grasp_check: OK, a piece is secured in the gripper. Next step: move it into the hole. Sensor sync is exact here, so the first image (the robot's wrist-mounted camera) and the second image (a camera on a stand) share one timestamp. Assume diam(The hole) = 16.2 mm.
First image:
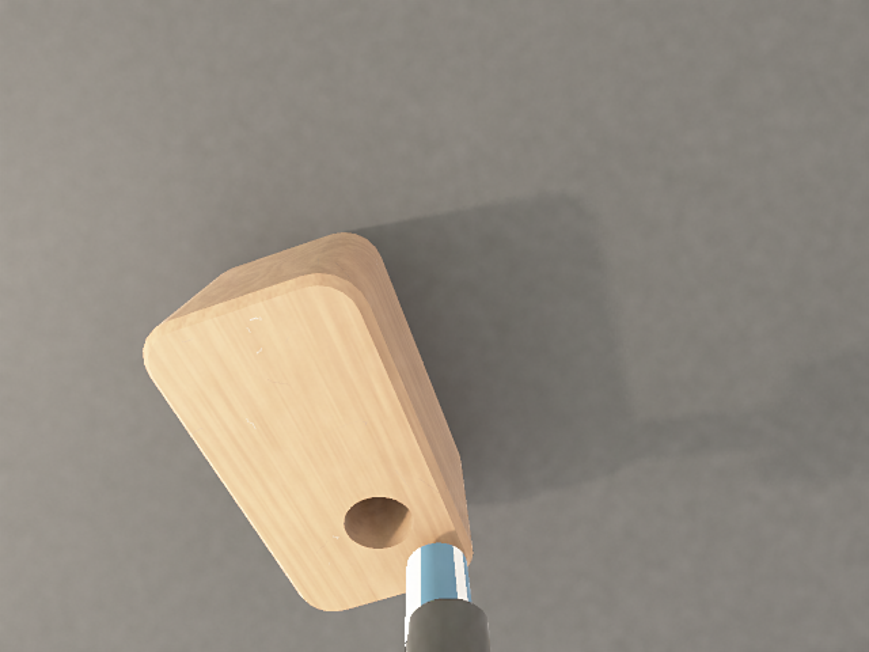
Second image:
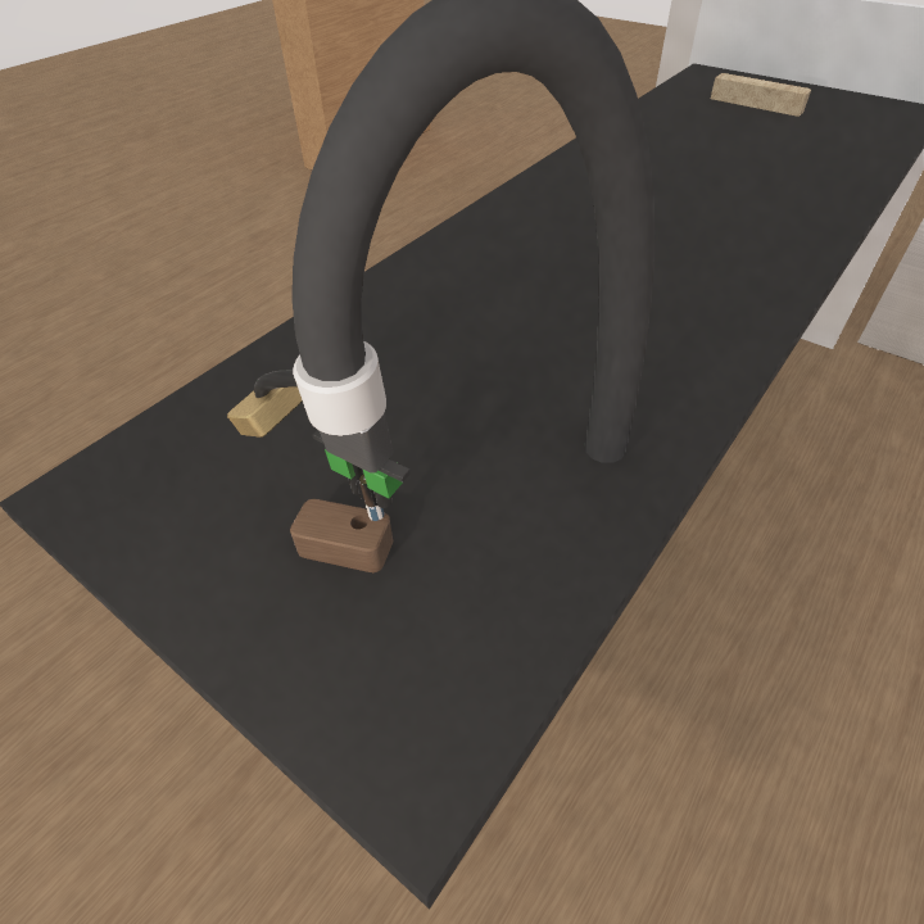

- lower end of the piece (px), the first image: (437, 565)
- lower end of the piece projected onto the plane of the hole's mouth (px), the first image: (436, 553)
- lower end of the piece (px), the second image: (376, 515)
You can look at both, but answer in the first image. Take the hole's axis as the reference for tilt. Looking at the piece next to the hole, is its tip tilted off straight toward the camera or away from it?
Its tip is tilted off away from the camera.
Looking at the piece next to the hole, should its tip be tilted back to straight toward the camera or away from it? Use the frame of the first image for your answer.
Its tip should be tilted back toward the camera.
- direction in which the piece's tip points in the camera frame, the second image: [0.08, 0.70, 0.71]
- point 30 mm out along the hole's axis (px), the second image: (354, 501)
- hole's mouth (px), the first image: (378, 523)
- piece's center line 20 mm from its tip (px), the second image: (372, 501)
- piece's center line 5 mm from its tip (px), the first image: (437, 582)
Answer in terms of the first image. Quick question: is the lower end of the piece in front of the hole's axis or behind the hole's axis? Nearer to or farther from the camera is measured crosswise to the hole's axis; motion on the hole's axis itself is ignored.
behind
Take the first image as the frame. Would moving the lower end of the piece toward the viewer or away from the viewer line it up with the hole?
toward
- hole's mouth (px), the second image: (359, 522)
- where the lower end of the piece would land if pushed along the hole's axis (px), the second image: (377, 517)
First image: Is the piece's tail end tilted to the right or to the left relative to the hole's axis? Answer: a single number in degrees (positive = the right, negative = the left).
0
